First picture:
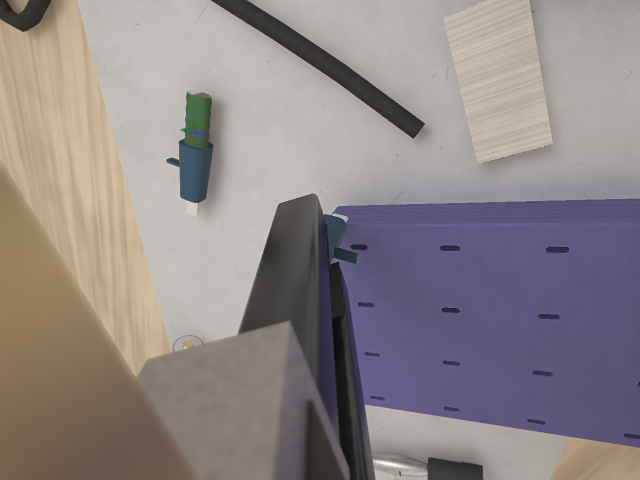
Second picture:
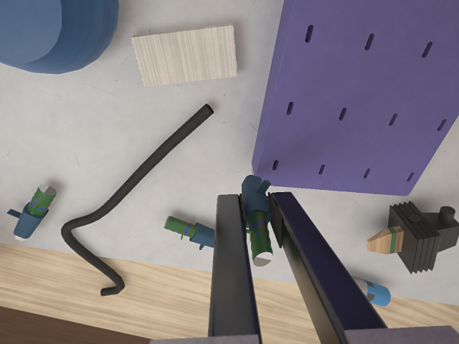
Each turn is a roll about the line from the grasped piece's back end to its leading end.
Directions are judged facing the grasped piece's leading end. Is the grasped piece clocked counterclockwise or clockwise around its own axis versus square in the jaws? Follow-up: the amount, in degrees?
Counterclockwise, 24.1 degrees
